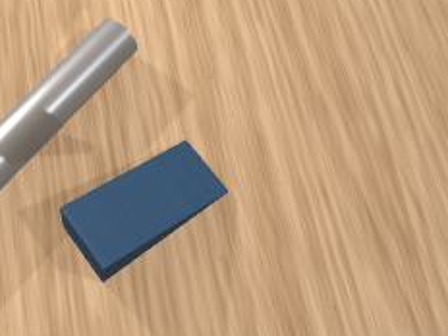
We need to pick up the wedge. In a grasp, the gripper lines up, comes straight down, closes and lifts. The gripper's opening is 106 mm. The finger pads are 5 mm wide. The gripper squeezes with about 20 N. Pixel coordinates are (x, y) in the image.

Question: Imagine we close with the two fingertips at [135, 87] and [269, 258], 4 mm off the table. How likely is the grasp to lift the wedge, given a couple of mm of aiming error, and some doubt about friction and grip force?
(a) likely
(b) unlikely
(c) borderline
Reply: c
